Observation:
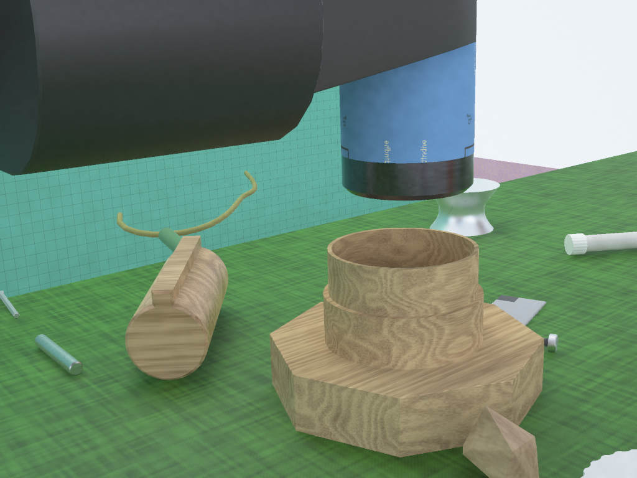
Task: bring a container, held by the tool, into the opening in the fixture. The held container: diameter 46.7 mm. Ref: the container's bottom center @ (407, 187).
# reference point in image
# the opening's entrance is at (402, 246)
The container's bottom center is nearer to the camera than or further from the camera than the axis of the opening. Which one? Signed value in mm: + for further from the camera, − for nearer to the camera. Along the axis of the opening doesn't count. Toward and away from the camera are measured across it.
-0.6
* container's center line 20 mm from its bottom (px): (406, 131)
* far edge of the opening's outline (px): (402, 228)
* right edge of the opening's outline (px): (474, 246)
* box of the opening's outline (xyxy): [331, 228, 474, 267]
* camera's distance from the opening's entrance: 29.8 cm
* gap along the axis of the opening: 22.1 mm
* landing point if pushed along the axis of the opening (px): (407, 246)
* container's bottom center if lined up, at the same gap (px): (402, 187)
